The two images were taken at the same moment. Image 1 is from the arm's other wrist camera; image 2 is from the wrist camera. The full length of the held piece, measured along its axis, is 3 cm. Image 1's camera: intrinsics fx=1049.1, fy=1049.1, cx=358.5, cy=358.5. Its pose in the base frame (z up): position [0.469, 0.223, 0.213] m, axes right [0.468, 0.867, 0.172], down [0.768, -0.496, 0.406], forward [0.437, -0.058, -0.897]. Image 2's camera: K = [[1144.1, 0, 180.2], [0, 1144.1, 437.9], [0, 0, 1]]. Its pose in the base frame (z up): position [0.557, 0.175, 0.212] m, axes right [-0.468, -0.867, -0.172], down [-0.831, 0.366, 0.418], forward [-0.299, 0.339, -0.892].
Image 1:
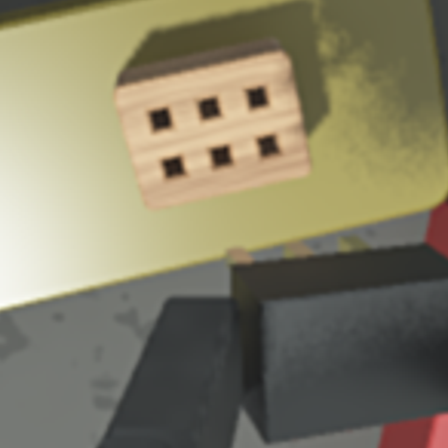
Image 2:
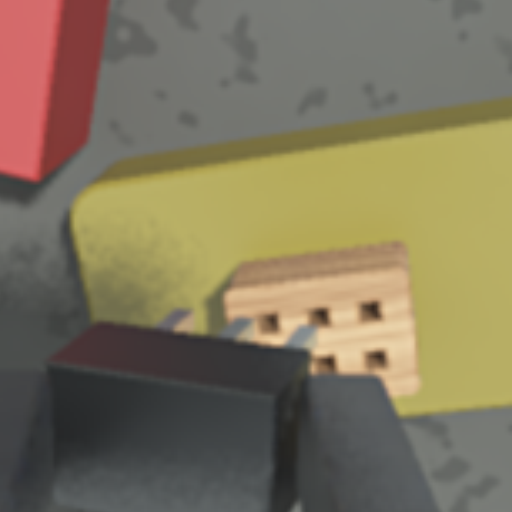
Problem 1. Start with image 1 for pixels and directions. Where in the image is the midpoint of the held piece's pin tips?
(292, 278)
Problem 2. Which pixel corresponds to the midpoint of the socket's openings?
(215, 132)
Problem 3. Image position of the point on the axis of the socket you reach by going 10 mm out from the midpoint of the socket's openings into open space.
(219, 146)
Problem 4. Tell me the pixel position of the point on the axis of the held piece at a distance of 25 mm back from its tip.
(357, 345)
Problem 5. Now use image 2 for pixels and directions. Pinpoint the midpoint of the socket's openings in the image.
(321, 343)
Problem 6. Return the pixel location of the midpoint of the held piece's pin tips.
(244, 356)
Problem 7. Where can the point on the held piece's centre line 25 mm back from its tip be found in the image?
(172, 437)
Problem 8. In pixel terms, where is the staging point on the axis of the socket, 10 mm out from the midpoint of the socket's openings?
(317, 366)
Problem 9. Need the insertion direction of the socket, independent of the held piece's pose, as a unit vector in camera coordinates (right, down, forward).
[0.17, -0.42, 0.89]
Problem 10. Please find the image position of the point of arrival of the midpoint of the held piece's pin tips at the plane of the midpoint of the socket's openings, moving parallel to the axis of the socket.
(274, 268)
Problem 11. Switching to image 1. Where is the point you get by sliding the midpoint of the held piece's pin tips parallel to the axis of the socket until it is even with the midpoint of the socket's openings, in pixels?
(266, 201)
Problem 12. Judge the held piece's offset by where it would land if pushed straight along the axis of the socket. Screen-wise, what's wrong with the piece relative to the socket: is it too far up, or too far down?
It's too far down on the screen.
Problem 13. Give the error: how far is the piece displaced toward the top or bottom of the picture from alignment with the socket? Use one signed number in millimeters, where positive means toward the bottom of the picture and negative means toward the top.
+11.9 mm
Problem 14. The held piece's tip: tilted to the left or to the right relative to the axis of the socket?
left
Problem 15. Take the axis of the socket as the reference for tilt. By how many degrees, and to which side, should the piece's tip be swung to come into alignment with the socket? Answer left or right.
11 degrees, right
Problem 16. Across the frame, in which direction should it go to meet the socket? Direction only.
left
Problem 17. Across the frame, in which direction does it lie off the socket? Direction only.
right
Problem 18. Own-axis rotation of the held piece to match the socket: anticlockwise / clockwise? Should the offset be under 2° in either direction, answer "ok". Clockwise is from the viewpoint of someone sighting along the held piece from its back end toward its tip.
anticlockwise
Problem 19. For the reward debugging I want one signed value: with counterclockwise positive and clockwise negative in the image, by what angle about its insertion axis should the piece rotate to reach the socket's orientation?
11°
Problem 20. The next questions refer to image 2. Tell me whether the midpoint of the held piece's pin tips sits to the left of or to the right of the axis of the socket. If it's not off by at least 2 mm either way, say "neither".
left
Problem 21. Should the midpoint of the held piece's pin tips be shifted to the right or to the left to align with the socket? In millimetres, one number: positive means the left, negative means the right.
-9.9
